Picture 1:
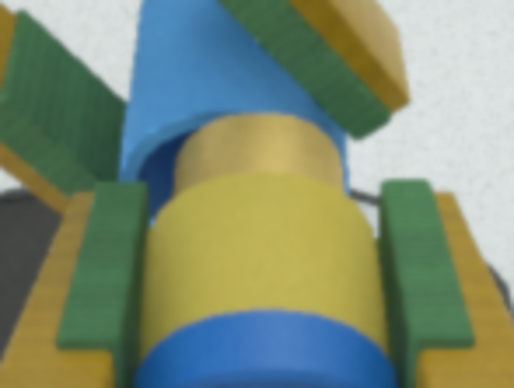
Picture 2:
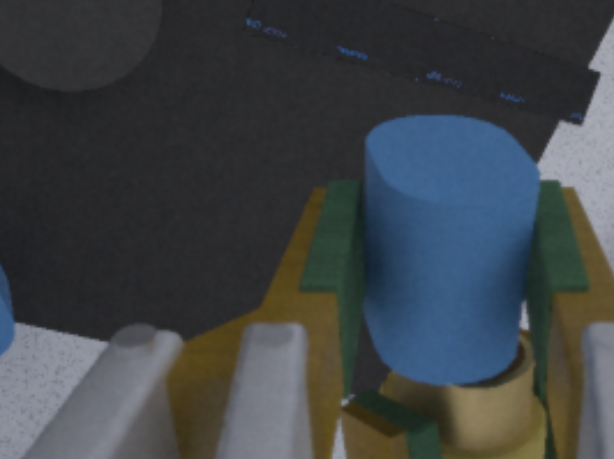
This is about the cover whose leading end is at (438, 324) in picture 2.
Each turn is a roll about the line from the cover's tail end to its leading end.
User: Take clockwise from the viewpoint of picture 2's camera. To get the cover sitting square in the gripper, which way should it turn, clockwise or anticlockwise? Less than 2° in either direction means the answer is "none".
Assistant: clockwise

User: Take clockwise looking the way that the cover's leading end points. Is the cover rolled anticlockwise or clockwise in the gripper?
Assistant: anticlockwise

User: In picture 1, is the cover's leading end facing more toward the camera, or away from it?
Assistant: toward
